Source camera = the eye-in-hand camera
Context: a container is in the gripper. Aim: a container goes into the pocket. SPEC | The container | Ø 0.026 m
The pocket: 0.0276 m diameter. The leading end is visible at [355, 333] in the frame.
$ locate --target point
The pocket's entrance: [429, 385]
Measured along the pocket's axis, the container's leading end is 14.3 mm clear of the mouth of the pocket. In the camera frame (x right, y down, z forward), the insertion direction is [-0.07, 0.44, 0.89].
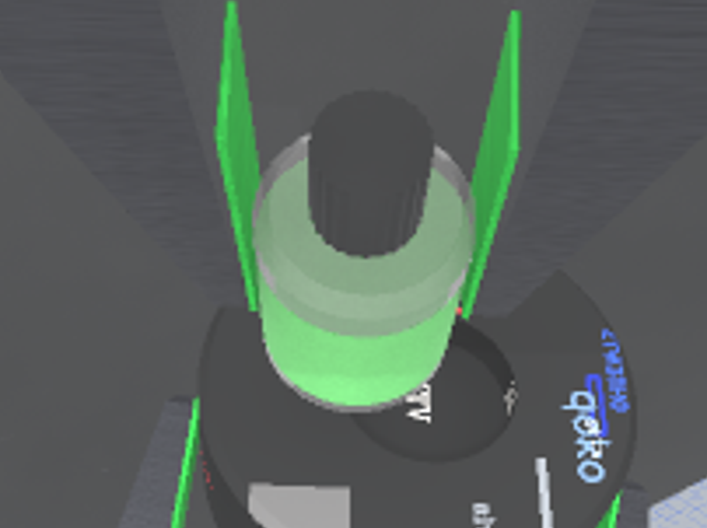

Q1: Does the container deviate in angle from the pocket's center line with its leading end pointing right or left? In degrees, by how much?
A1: 1.1° right
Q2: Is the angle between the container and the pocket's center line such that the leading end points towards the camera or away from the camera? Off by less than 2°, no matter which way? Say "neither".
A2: Away
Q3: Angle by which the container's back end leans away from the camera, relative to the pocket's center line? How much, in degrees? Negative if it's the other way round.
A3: -9.9
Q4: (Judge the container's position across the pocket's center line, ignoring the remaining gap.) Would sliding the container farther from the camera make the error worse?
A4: No
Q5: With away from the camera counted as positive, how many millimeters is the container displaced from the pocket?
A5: -4 mm
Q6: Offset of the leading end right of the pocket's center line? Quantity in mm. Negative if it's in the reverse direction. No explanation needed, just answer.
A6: -12
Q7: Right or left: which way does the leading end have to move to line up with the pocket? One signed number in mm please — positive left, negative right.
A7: -12
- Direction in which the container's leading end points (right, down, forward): [-0.01, 0.29, 0.96]
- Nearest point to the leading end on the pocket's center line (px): [444, 331]
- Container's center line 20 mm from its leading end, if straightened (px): [370, 240]
